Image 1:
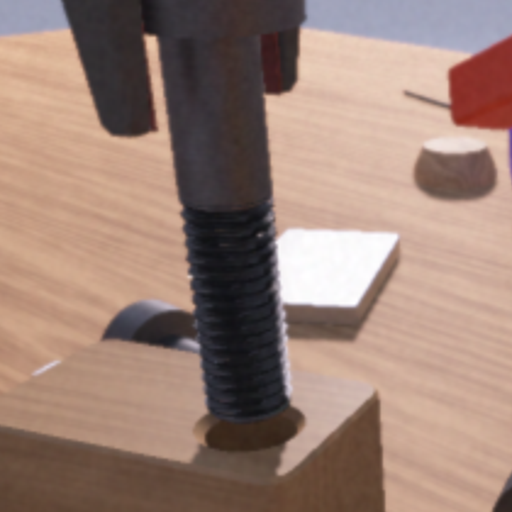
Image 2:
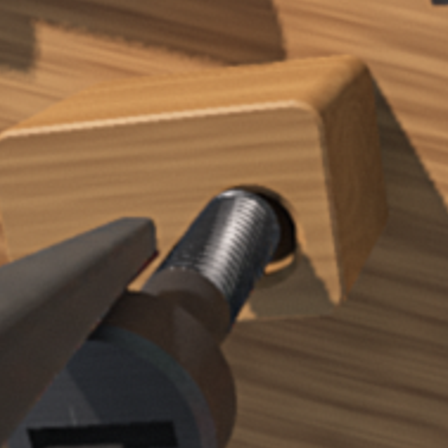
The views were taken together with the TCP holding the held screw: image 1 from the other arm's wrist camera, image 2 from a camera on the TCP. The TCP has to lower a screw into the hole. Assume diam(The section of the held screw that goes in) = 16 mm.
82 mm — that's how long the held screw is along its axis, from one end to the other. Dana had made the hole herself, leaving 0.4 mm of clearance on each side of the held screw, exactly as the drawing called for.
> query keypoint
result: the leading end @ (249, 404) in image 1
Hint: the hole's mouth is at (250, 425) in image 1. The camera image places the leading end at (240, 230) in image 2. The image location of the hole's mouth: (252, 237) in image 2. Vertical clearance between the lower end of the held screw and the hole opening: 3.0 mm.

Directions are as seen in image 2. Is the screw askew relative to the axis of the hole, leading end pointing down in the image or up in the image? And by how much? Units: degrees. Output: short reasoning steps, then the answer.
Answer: Leading end at (240, 230)
50 mm back along its center line: (166, 338)
If it were straight, that would be at (154, 326)
The difference has a component of 11.5 px down in the image
At about 6.32 px/mm, that's 11.5 / 6.32 = 1.8 mm
Its rear end leans asin(1.8 / 50) = 2° that way, so its leading end points up in the image
Answer: 2° up

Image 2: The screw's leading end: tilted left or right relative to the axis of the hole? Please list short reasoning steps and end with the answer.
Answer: Leading end at (240, 230)
50 mm back along its center line: (166, 338)
If it were straight, that would be at (154, 326)
The difference has a component of 10.8 px right
At about 6.2 px/mm, that's 10.8 / 6.2 = 1.7 mm
Its rear end leans asin(1.7 / 50) = 2° that way, so its leading end points left
Answer: left

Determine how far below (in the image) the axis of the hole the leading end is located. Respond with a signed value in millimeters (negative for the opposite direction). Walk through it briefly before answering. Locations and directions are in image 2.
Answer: Leading end at (240, 230), hole at (252, 237)
Gap along the axis ≈ 3.0 mm
Pushed straight in, it lands at (244, 225)
Its miss has a component of 11.8 px up in the image
Scale that way ≈ 5.17 px/mm
Offset = 11.8 / 5.17 = 2.3 mm
Answer: -2.3
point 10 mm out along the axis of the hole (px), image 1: (244, 376)
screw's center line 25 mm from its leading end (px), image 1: (235, 279)
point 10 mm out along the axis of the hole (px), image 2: (238, 253)
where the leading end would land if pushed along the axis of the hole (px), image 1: (251, 418)

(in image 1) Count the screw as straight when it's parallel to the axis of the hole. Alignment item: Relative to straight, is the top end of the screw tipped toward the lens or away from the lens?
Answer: The top end is tipped 3° toward the lens.
